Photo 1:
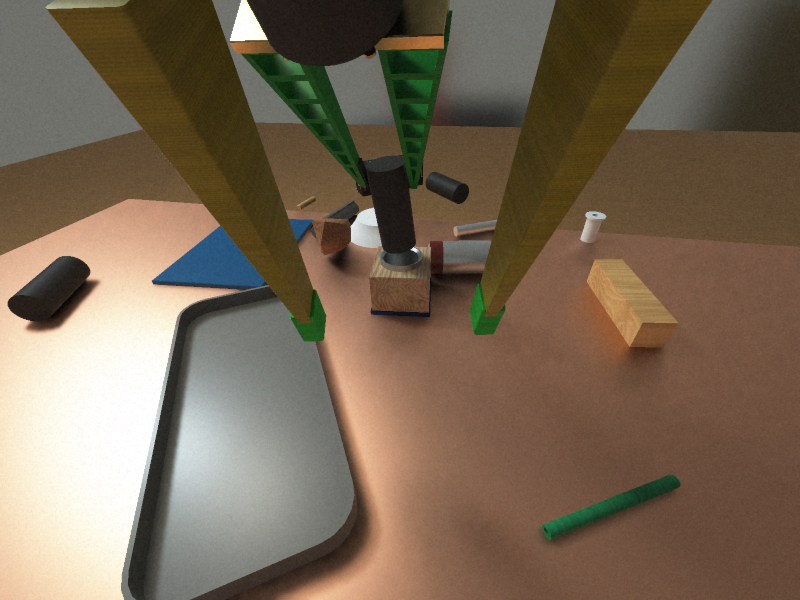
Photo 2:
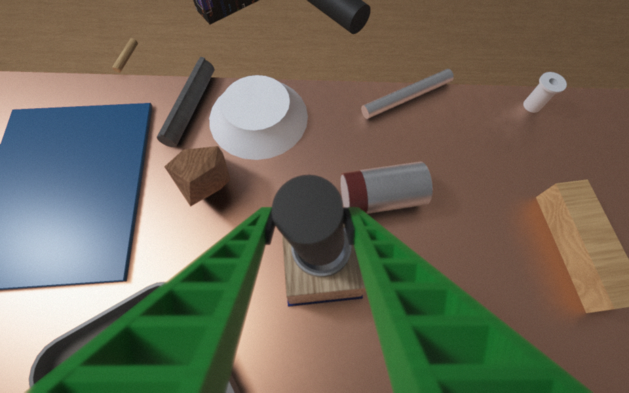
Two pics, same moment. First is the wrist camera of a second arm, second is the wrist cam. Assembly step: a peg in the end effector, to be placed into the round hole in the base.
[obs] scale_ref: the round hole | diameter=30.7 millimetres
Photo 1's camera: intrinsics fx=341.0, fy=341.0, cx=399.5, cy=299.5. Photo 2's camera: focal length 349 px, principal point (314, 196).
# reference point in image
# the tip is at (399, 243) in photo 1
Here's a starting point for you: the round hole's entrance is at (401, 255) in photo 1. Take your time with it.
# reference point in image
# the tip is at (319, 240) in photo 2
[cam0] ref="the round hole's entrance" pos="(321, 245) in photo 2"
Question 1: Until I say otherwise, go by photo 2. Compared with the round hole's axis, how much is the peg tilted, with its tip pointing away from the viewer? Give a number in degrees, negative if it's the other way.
6

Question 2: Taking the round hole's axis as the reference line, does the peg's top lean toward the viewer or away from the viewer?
Toward

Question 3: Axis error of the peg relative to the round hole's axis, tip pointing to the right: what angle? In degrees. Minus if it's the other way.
5

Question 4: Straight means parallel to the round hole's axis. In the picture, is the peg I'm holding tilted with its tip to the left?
No

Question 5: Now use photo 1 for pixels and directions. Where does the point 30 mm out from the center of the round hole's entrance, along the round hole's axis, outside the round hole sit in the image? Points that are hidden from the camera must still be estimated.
(400, 223)

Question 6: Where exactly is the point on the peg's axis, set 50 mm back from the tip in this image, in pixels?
(389, 187)

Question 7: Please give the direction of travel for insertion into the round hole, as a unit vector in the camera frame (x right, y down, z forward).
[0.03, 0.79, 0.61]

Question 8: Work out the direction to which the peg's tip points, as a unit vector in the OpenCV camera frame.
[0.14, 0.74, 0.66]

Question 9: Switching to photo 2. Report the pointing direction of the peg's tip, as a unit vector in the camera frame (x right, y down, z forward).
[0.09, 0.31, 0.95]

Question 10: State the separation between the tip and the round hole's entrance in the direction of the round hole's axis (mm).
11.2 mm

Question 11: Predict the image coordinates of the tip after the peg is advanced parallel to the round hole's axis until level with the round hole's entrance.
(319, 245)

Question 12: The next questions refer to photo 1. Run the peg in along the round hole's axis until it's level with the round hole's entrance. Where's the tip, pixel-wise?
(399, 255)
